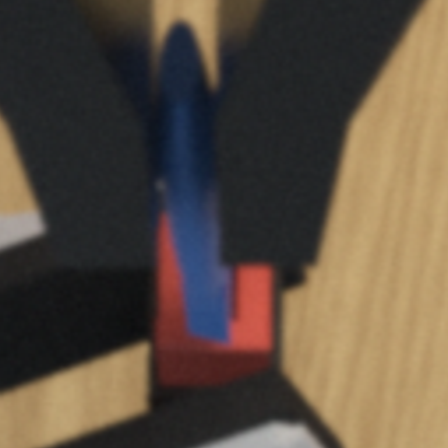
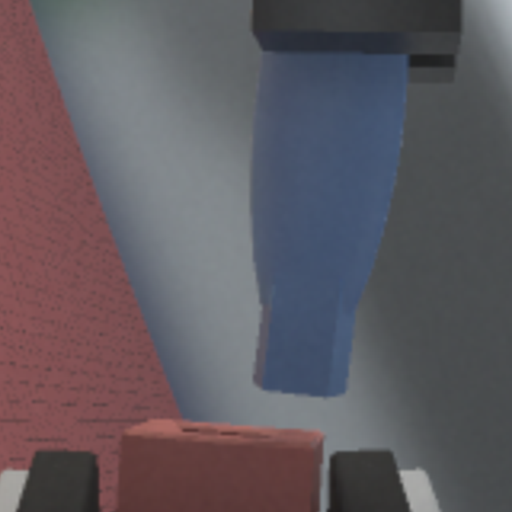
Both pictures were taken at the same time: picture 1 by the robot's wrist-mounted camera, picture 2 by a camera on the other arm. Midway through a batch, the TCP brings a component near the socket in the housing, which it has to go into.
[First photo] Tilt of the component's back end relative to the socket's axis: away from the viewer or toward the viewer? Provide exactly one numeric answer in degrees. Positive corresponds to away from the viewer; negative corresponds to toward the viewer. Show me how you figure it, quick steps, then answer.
If it were straight, the component would be seen about 30° from end-on
It's seen about 26° from end-on
Its back end leans 30 - 26 = 4° toward the viewer, so its leading end points away from the viewer
=> -4
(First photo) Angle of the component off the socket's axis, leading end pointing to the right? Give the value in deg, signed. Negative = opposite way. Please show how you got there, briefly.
Leading end at [210, 309]
30 mm back along its center line: [191, 154]
If it were straight, that would be at [201, 136]
The difference has a component of 11.1 px to the left
At about 11.76 px/mm, that's 11.1 / 11.76 = 0.9 mm
Its back end leans asin(0.9 / 30) = 2° that way, so its leading end points to the right
=> 2
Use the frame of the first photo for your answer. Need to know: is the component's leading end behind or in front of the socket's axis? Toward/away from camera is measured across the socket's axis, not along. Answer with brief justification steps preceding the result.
The first photo: leading end at [210, 309], socket at [214, 279]
The second photo: leading end at [296, 392], socket at [227, 431]
Let g be the gap along the axis, d the offset away from the first photo's camera, and s the offset to the right in the first photo
s ≈ -0.5 mm
In the first photo it looks -3.0 mm out along the axis: 0.51 g + 0.86 d = -3.0
In the second photo it looks 3.7 mm out along the axis: 0.99 g + 0.01 d + 0.11 s = 3.7
Solving: g = 3.9 mm, d = -5.8 mm
=> In front
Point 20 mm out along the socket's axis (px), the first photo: [208, 170]
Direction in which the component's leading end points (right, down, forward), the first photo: [0.03, 0.52, 0.85]
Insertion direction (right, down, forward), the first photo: [0.00, 0.58, 0.82]
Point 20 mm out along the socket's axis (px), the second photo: [241, 206]
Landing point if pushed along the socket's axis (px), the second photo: [293, 435]
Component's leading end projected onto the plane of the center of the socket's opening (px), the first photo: [211, 328]
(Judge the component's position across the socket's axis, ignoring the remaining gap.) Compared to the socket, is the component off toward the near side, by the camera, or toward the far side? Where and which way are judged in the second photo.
Toward the near side, 0.8 mm.
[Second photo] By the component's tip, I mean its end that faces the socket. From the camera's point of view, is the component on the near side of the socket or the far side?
The near side.
